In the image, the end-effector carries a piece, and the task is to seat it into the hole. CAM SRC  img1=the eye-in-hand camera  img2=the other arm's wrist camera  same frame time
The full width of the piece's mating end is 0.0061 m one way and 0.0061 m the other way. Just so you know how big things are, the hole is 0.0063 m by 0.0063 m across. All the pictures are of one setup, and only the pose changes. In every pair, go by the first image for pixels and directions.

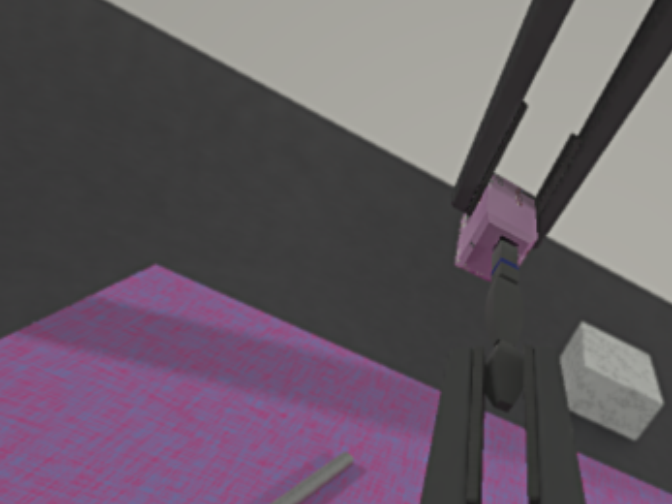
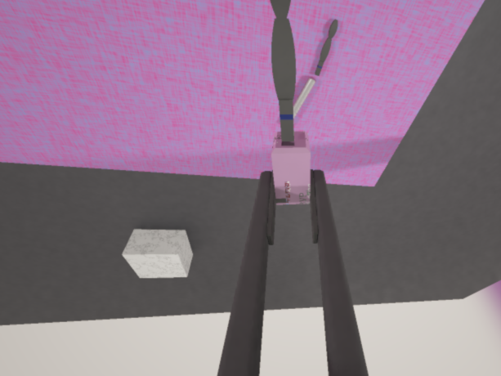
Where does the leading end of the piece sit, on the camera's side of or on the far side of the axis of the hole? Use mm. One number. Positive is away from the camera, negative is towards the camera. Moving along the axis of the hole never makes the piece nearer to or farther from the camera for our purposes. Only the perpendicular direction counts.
0.0
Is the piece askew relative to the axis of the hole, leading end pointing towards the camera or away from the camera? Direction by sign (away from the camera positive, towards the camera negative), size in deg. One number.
0
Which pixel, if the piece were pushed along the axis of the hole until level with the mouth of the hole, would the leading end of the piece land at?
(505, 247)
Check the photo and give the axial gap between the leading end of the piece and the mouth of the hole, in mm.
2.1

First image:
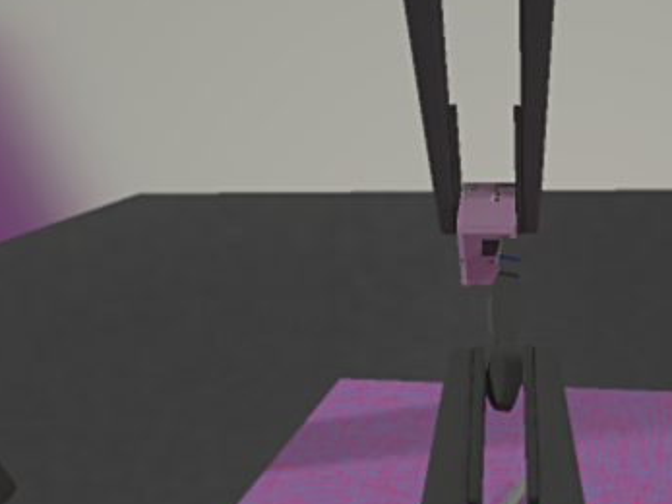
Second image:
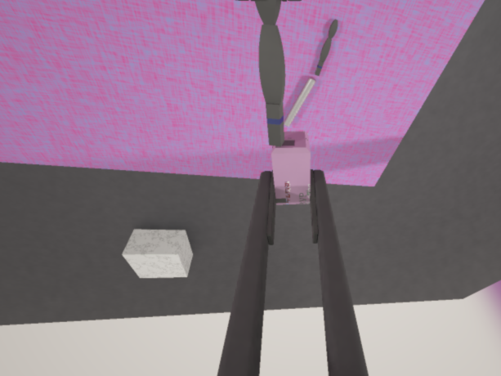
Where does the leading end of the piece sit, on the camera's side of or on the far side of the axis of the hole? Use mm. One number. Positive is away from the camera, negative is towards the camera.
-1.5
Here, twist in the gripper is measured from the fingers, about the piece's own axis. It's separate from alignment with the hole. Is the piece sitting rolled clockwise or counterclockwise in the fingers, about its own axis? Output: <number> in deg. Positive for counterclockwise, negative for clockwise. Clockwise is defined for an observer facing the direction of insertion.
-14
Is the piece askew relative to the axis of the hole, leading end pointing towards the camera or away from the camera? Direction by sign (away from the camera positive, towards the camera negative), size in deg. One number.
-2
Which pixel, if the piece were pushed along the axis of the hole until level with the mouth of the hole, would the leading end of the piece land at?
(508, 245)
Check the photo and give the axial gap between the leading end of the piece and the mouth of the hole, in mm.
0.3
